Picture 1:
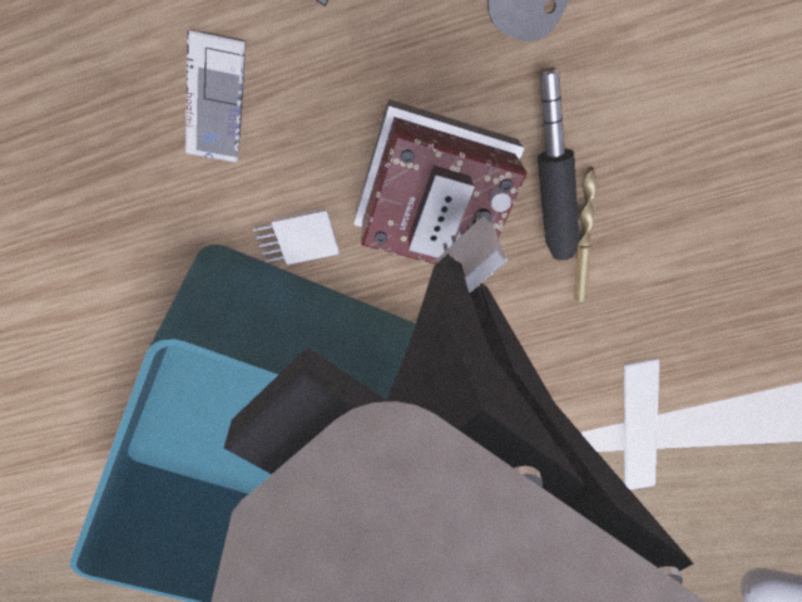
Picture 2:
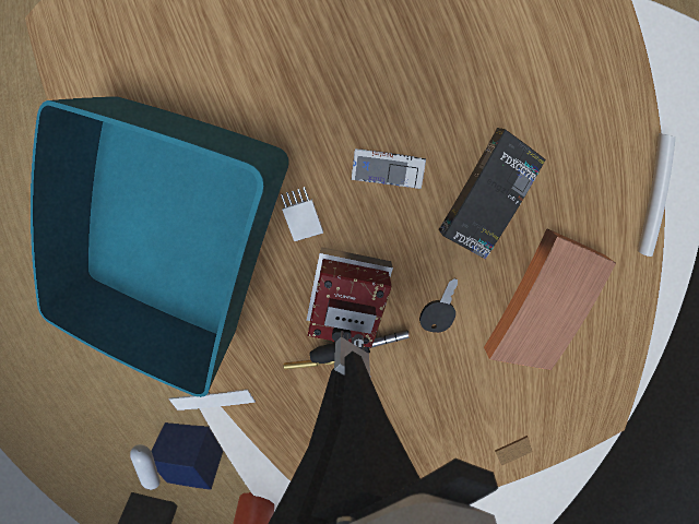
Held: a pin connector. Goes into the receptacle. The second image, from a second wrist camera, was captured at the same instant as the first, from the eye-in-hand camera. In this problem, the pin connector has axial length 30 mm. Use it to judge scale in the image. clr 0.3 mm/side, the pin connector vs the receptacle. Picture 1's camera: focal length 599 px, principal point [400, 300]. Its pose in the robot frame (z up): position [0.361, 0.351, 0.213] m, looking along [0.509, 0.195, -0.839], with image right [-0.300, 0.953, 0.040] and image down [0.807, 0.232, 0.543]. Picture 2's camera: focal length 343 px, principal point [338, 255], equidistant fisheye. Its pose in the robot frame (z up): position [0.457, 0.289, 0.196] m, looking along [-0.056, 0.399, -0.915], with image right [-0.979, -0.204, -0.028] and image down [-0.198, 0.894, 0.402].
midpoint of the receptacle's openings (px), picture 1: [440, 219]
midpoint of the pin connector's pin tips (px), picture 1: [461, 229]
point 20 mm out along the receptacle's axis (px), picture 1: [447, 249]
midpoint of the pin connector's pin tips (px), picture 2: [352, 338]
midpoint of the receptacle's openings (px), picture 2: [350, 320]
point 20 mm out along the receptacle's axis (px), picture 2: [350, 343]
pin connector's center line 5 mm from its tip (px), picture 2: [352, 343]
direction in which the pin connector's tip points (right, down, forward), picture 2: [0.03, -0.40, 0.92]
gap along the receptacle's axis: 9 mm
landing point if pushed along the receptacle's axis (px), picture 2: [352, 328]
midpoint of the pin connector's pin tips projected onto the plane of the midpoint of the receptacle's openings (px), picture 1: [457, 216]
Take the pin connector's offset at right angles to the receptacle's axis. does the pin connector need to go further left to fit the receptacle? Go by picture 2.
yes
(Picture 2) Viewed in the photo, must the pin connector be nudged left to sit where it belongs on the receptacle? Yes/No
Yes
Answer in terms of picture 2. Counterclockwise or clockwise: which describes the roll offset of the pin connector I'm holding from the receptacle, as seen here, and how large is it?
Clockwise, 26°.
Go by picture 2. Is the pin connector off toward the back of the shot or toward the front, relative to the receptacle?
Toward the back
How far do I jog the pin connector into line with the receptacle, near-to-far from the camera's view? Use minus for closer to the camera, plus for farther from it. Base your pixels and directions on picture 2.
-5 mm
